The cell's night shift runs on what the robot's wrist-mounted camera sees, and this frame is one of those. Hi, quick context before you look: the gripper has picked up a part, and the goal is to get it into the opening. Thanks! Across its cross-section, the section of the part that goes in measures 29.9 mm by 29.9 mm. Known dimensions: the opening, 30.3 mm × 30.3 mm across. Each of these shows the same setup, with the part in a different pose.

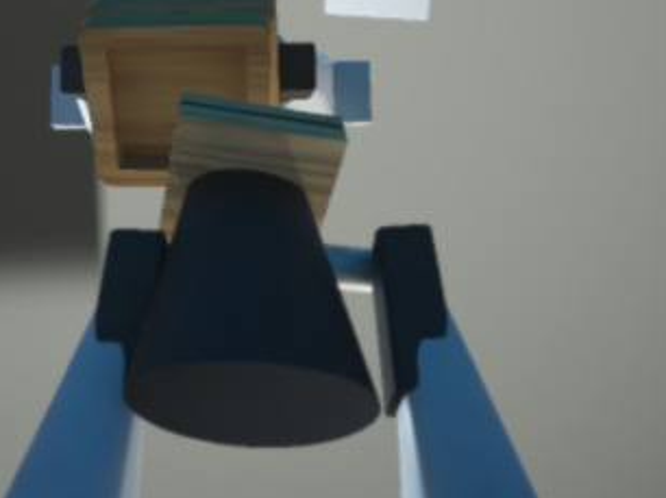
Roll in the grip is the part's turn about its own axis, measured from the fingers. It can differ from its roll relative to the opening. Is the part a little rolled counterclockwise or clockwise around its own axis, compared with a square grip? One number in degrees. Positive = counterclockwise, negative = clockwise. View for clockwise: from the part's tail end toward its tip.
-13
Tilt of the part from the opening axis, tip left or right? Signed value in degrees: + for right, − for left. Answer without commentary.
-2
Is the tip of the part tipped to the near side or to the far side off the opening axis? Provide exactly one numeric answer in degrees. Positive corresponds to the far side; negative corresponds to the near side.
0
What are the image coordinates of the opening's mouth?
(178, 112)

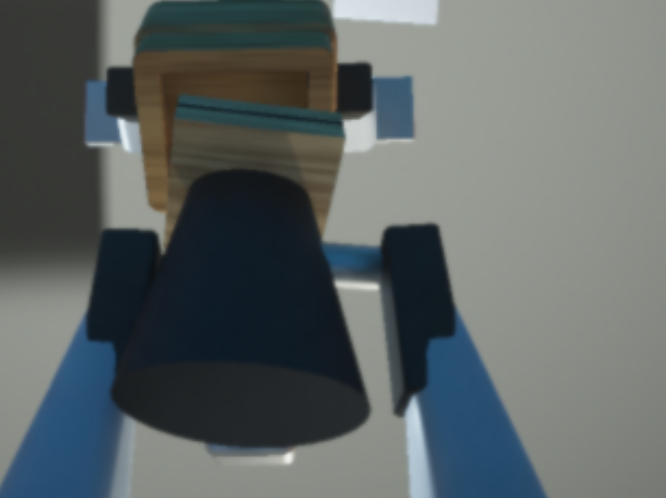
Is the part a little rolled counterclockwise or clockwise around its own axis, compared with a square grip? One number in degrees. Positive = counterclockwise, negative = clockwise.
-9
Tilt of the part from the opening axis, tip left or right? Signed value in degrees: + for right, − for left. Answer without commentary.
0
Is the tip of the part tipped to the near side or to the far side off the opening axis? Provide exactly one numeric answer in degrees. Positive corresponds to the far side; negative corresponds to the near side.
0
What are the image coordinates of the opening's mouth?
(235, 137)

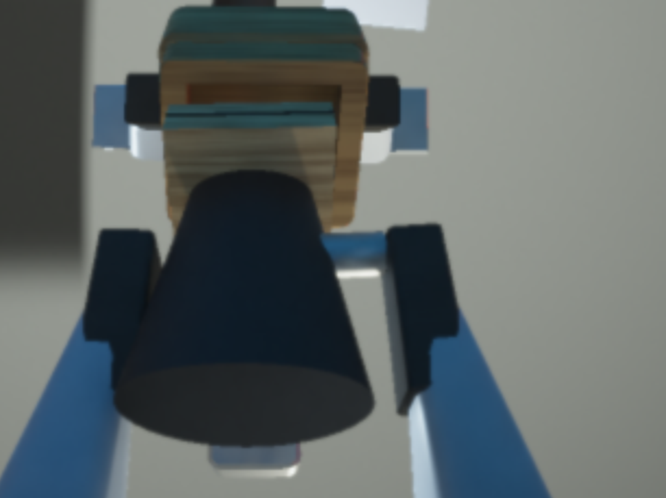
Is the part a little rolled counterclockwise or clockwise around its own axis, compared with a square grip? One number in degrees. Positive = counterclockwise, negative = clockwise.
0
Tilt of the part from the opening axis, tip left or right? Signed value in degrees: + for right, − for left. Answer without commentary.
0
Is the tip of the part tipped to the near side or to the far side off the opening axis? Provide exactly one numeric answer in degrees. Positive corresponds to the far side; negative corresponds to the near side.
0
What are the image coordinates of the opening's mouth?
(262, 151)

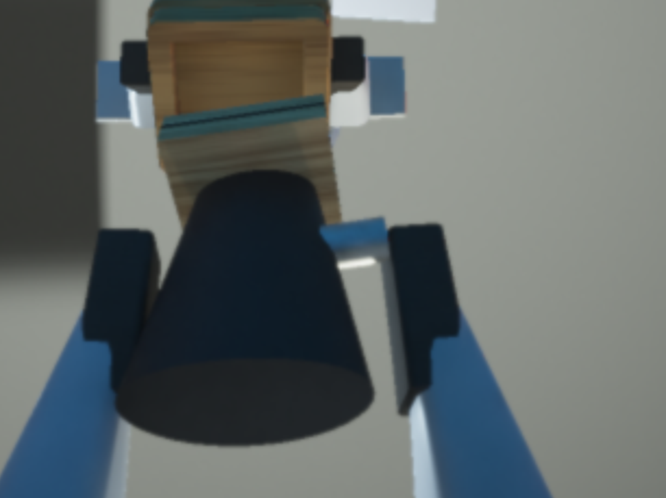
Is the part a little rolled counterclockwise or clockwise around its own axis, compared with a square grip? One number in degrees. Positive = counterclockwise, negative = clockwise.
9
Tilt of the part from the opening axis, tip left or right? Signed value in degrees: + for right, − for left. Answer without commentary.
1
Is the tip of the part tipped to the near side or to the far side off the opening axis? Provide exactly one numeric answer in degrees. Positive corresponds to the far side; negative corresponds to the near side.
1
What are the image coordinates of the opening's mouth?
(239, 102)

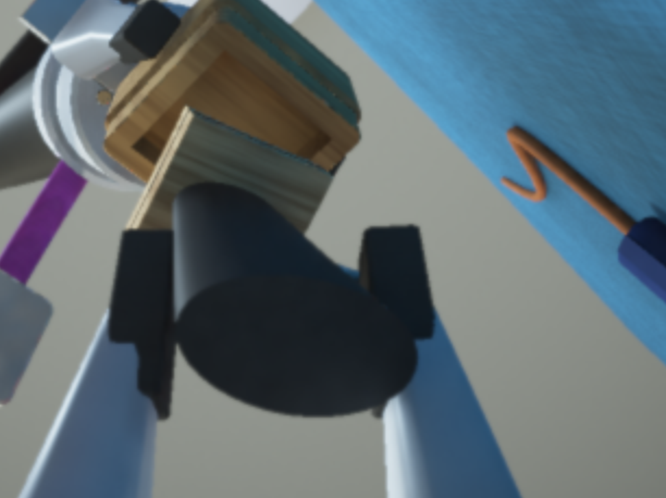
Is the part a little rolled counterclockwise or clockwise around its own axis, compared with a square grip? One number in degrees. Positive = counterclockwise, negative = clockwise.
-28
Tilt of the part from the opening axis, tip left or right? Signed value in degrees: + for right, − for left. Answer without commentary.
-12
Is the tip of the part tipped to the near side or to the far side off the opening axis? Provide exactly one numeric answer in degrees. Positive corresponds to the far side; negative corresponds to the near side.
16
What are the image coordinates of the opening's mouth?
(231, 144)

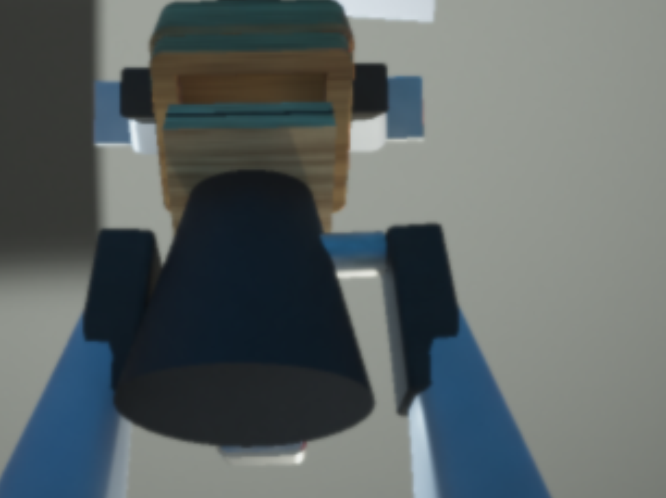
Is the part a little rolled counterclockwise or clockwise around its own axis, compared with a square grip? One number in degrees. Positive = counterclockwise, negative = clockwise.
0
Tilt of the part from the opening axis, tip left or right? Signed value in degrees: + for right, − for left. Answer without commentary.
0
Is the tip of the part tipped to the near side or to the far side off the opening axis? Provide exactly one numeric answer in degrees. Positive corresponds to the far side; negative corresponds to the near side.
0
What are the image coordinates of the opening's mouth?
(252, 139)

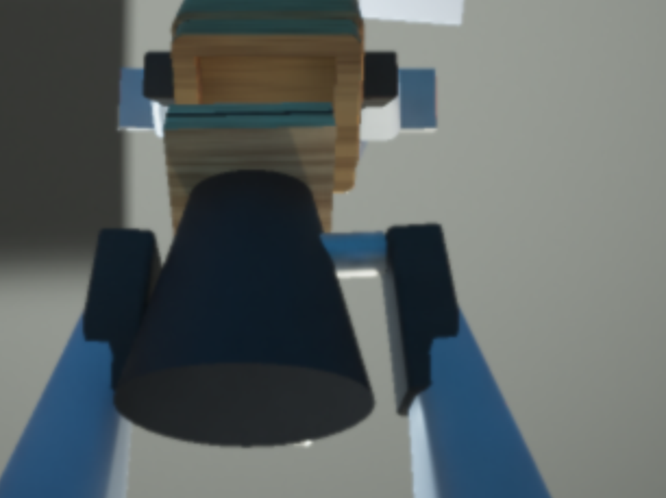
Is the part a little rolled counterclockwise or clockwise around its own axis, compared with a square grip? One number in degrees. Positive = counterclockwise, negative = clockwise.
0
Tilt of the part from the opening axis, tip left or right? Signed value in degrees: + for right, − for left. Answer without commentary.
-3
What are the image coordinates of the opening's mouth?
(266, 119)

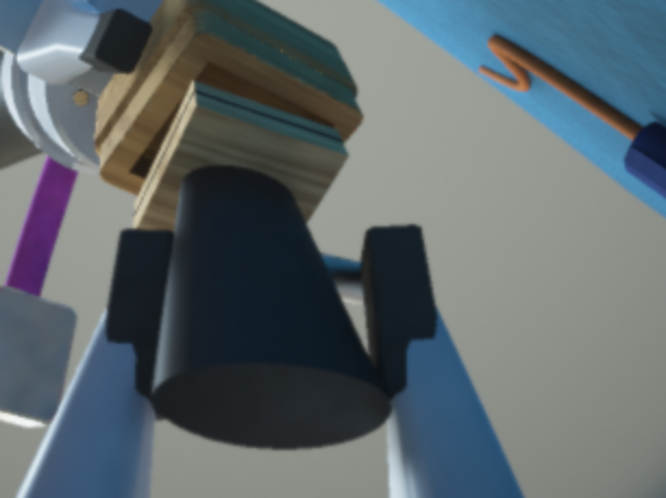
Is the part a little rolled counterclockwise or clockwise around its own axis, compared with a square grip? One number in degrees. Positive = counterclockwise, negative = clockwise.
-27
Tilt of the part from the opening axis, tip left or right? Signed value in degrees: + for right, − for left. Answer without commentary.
0
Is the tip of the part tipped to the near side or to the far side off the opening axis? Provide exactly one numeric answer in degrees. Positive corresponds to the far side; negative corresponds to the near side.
5
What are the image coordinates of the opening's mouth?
(231, 149)
